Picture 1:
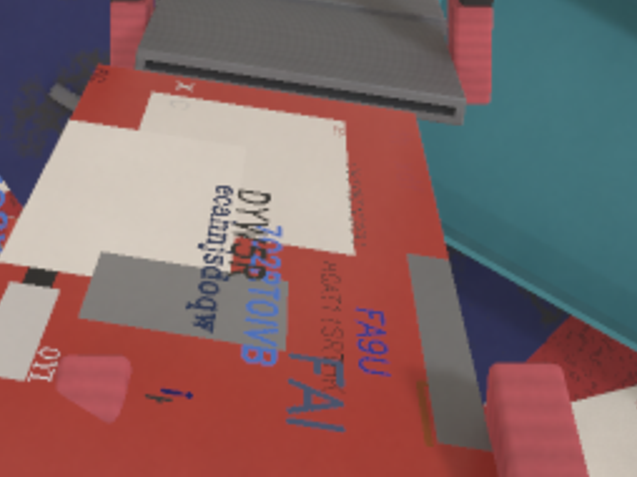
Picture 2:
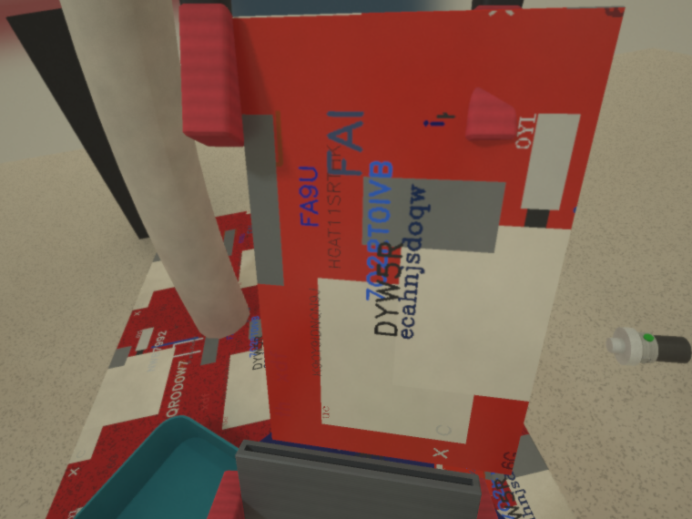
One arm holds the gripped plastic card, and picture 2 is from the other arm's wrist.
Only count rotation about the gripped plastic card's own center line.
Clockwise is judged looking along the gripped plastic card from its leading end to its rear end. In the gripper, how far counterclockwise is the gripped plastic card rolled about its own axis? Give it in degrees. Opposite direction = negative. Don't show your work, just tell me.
8
